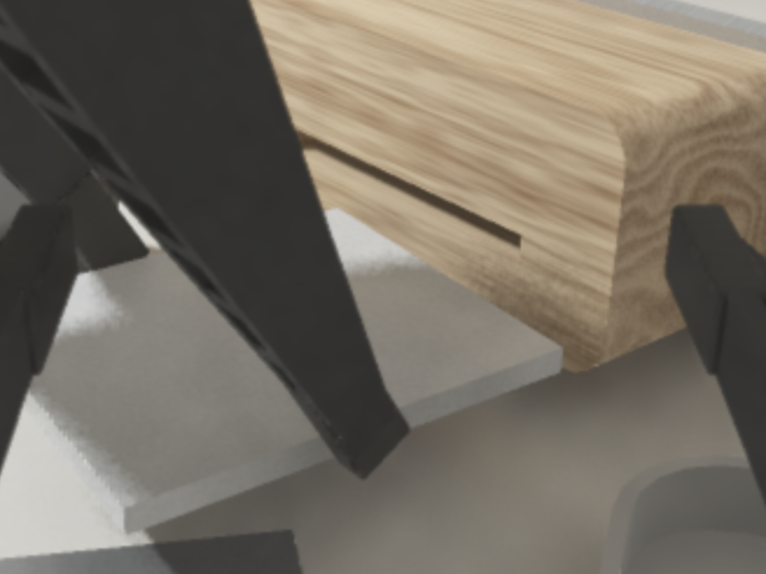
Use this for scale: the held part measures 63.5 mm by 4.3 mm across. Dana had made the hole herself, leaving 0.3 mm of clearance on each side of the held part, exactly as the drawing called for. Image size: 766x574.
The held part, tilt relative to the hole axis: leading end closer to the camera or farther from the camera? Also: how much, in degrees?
closer, 5°

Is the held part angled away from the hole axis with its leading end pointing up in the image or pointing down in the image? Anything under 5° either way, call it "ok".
ok

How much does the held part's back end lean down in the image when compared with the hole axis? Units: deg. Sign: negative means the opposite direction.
-1

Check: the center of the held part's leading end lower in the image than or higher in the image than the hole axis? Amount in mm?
lower, 18 mm

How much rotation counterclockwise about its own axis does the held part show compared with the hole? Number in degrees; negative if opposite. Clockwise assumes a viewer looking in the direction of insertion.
0

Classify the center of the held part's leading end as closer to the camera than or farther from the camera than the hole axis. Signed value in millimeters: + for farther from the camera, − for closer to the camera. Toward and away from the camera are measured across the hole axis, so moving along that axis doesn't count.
-13

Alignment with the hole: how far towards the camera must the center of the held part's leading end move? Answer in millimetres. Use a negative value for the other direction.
-13

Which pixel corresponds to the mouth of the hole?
(396, 188)

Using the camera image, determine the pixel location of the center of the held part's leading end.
(438, 281)

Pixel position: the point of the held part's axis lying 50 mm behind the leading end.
(180, 360)

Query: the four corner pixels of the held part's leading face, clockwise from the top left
(338, 207), (563, 347), (561, 371), (338, 228)

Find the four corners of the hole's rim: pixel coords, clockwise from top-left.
(295, 128), (521, 234), (519, 261), (294, 151)

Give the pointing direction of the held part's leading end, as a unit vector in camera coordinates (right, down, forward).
[0.83, -0.21, 0.51]

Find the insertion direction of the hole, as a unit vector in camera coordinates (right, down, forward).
[0.78, -0.21, 0.58]

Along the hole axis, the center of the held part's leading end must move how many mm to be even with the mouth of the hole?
7 mm

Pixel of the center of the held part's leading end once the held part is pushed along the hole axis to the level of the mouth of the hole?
(468, 270)

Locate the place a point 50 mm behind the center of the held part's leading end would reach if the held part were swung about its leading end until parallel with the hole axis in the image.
(193, 364)

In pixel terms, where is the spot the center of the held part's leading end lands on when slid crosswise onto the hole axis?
(366, 197)
